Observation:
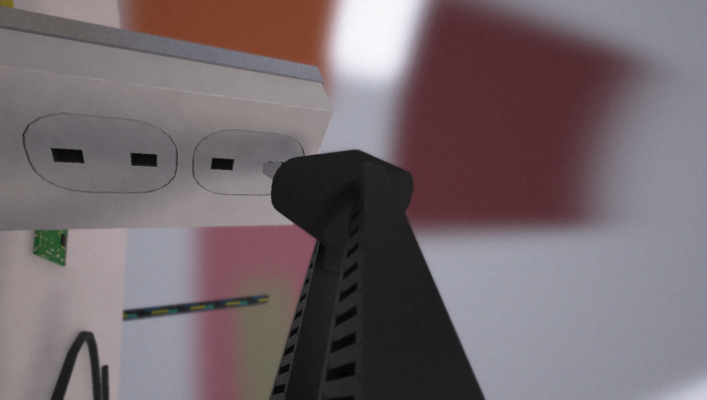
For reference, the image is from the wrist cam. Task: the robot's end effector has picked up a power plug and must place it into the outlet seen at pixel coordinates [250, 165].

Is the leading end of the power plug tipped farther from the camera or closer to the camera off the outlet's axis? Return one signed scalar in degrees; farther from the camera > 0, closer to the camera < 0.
13
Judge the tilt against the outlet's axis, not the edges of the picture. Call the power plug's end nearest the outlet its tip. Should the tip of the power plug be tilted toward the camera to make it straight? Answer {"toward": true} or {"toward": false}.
{"toward": true}
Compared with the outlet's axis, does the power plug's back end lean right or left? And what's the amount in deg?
27° right
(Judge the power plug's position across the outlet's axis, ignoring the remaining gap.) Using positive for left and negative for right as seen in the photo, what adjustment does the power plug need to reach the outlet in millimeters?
+16.6 mm
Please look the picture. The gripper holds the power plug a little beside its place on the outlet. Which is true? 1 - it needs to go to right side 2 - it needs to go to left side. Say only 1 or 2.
2
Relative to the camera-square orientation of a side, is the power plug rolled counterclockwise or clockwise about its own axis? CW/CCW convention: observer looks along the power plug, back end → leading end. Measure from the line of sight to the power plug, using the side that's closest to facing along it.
counterclockwise
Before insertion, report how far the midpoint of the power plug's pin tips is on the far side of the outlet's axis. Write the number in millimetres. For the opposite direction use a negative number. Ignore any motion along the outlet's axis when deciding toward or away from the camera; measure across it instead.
-4.3
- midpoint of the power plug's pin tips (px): (293, 163)
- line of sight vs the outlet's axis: 43°
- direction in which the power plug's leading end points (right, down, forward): [-0.69, -0.39, 0.60]
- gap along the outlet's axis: 8.5 mm
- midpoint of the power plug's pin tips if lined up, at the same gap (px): (253, 180)
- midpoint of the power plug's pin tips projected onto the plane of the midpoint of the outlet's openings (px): (289, 149)
